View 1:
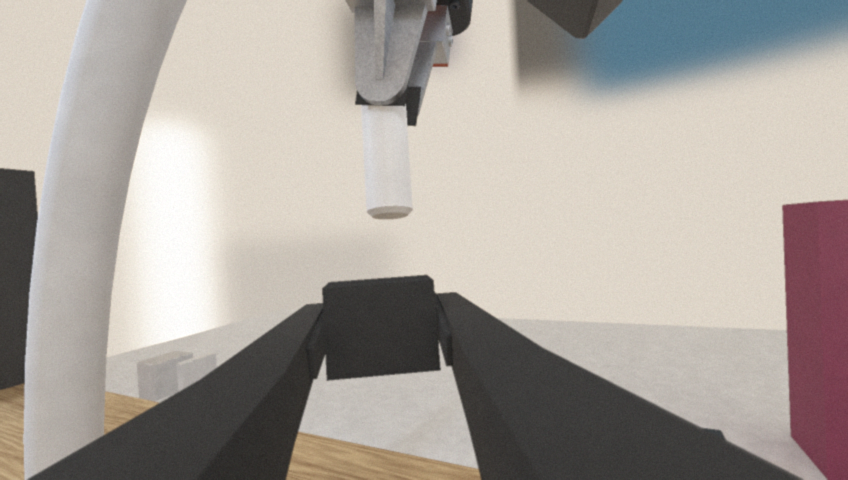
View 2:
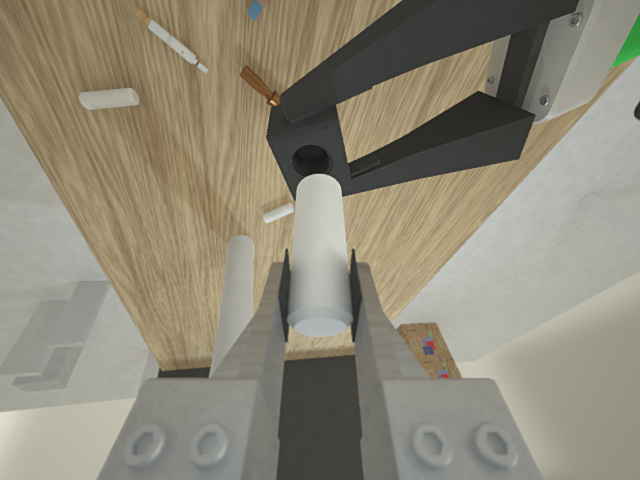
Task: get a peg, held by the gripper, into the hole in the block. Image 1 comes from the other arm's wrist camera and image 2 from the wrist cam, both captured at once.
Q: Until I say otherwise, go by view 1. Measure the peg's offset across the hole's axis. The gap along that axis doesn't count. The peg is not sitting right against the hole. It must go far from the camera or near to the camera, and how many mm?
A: Far from the camera, by 4 mm.
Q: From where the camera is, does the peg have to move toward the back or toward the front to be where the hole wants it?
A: back
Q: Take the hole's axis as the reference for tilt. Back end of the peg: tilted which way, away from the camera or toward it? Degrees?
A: Away from the camera, 2°
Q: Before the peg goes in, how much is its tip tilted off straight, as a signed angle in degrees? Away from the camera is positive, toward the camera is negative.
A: -2°
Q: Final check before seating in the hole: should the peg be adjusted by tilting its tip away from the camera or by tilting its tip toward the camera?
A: It should be adjusted by tilting its tip 2° away from the camera.
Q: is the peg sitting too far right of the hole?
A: yes
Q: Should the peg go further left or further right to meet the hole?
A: left
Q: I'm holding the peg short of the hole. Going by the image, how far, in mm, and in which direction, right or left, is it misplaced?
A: 3 mm, right
